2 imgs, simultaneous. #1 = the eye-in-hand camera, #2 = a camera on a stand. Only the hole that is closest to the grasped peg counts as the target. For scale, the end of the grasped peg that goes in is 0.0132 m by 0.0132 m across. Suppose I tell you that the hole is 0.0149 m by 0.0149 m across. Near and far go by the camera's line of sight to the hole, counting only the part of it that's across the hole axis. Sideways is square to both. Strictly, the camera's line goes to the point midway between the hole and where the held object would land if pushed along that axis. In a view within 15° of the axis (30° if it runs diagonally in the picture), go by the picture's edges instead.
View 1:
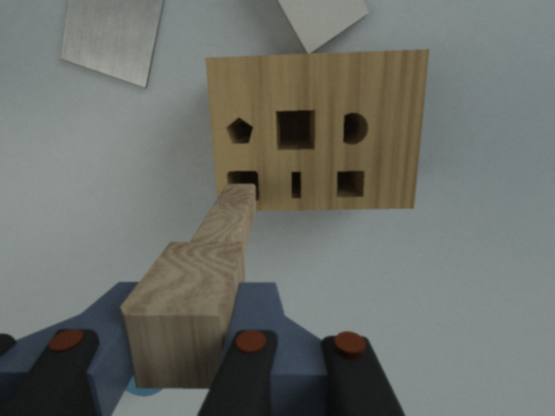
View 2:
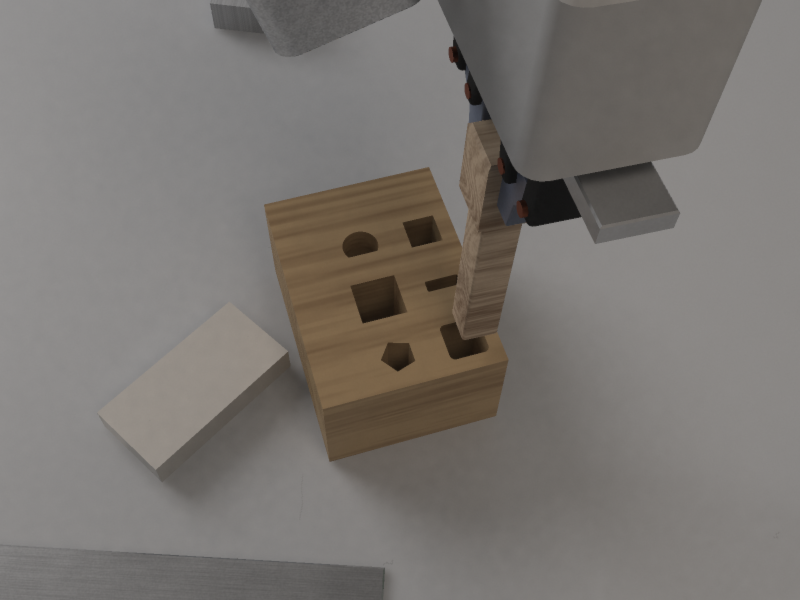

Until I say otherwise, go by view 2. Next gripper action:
Tilt the grasped peg's rear end 2° toward the camera, pivoting on its tip. Shift the grasped peg 2.8 mm left and 1.6 mm toward the camera. Then slide it straight in.
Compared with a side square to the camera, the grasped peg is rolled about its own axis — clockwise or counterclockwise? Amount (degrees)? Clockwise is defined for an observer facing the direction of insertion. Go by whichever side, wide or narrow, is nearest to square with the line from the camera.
27° counterclockwise
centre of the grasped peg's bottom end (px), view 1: (240, 198)
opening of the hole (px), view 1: (243, 186)
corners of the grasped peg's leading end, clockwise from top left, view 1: (225, 184), (255, 184), (255, 212), (226, 212)
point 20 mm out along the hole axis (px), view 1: (236, 197)
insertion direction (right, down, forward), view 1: [0.04, -0.29, 0.96]
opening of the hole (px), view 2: (464, 338)
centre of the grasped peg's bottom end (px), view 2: (474, 321)
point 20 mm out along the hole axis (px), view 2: (468, 309)
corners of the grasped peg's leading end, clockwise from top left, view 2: (451, 310), (486, 302), (498, 332), (462, 340)
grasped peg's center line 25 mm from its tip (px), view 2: (482, 281)
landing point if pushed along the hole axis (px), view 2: (472, 335)
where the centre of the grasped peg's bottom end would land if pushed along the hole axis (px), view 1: (243, 192)
